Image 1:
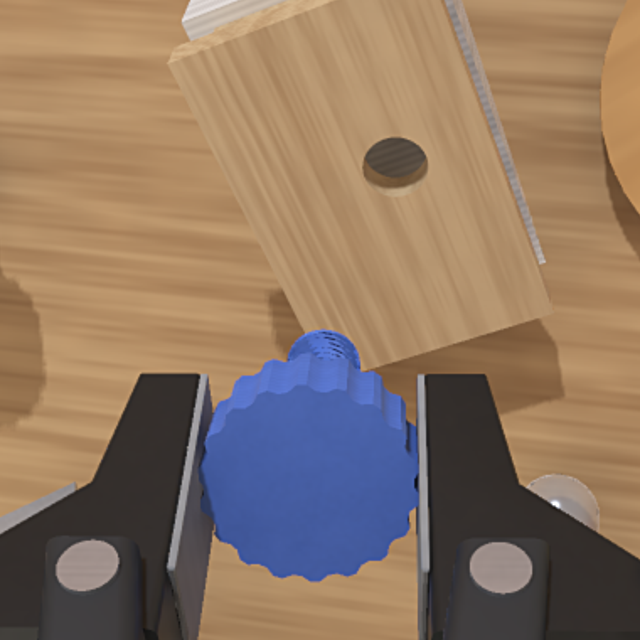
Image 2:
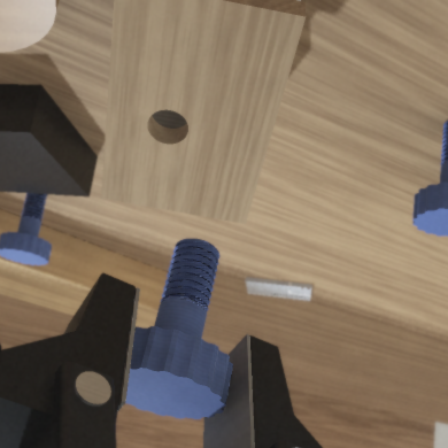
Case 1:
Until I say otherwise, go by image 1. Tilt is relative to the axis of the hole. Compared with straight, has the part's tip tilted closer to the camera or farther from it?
Farther from the camera.
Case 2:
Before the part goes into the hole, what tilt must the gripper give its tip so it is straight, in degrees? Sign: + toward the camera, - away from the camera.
+12°
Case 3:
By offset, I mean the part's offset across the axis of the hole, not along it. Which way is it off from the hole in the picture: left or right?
Left
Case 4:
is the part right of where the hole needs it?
no
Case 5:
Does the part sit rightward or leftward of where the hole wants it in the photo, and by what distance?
Leftward, 7.4 mm
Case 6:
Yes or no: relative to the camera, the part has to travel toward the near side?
Yes
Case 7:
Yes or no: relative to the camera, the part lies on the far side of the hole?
Yes
